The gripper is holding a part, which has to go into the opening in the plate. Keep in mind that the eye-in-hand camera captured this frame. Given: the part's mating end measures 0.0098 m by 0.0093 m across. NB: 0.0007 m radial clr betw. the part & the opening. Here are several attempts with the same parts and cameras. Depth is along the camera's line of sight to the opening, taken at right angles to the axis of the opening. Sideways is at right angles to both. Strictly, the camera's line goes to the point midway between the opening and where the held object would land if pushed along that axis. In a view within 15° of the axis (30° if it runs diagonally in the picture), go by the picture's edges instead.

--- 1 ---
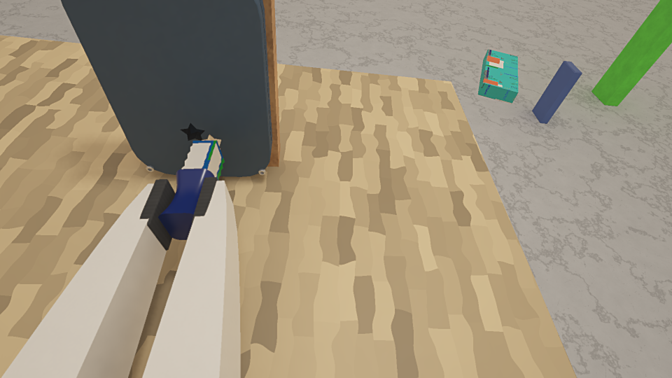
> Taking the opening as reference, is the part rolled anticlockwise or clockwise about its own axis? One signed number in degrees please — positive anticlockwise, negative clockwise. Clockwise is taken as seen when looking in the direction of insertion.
6
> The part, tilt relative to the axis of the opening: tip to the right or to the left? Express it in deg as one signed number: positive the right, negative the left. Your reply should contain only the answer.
1
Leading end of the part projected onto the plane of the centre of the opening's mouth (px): [214, 135]

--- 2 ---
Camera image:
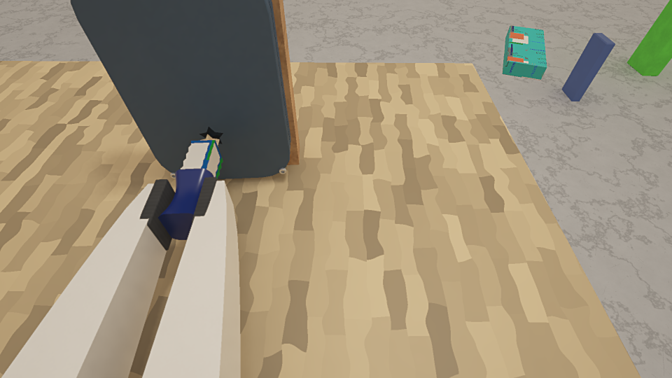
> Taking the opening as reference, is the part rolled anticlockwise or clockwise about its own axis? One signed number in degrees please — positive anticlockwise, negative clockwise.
0
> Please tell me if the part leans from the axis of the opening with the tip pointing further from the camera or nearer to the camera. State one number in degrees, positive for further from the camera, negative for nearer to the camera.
0
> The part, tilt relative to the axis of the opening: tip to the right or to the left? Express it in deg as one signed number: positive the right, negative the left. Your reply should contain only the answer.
0
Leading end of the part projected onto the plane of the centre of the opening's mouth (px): [212, 136]

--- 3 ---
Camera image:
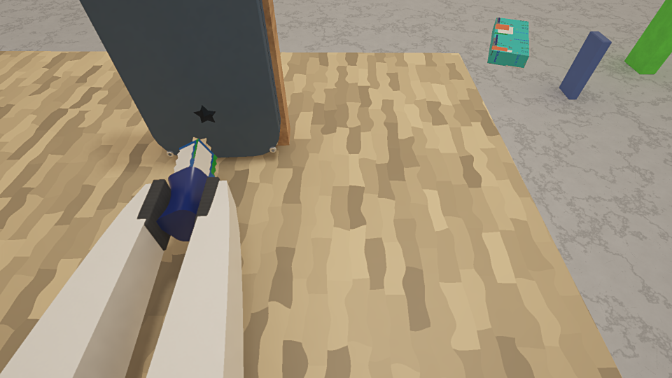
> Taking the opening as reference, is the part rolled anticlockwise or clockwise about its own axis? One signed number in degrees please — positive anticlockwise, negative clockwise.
23
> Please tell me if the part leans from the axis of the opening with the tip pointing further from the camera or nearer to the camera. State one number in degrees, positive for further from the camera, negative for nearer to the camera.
4
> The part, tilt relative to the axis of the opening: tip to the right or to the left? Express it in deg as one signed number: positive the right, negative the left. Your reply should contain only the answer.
-5
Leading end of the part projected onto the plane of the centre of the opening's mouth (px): [209, 117]

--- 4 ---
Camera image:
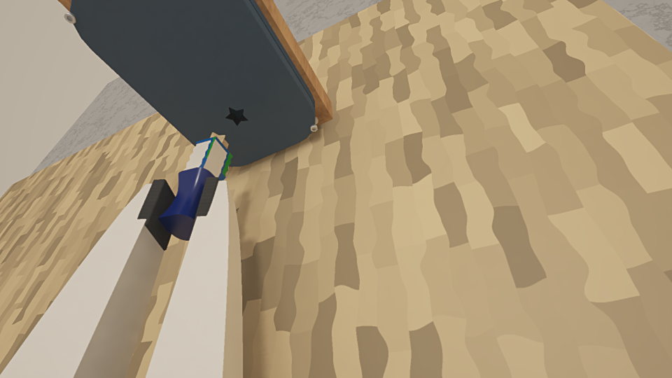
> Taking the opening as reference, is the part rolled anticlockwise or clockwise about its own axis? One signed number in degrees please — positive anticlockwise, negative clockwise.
-6
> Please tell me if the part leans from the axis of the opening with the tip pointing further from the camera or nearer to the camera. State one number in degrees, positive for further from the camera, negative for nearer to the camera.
-5
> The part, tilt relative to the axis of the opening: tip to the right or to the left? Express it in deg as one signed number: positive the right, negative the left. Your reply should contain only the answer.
4
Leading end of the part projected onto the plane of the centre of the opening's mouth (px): [225, 118]

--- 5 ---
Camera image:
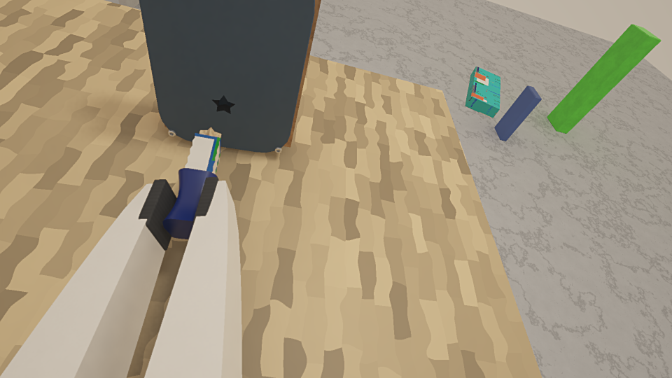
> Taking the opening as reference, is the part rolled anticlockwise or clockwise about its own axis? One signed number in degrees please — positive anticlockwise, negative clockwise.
-2
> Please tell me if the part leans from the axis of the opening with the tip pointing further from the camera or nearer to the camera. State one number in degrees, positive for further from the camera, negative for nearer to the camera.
-7
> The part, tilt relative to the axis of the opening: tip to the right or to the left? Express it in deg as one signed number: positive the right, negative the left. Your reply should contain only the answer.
-2
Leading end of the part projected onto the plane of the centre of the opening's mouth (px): [220, 103]

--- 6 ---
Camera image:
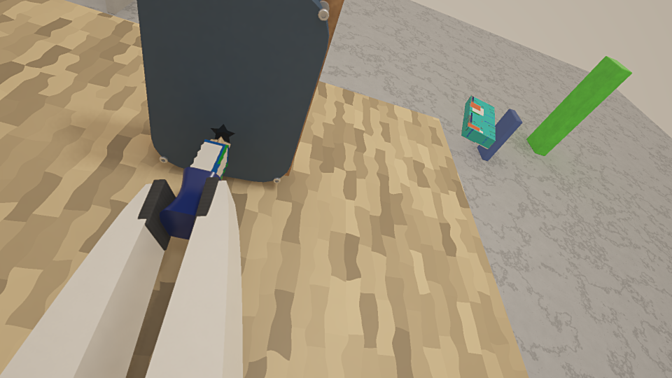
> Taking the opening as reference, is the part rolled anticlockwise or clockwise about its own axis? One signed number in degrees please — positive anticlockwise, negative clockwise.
2
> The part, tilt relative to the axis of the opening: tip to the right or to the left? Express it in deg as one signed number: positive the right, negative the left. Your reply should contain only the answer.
6
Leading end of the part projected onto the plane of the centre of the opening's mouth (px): [222, 137]
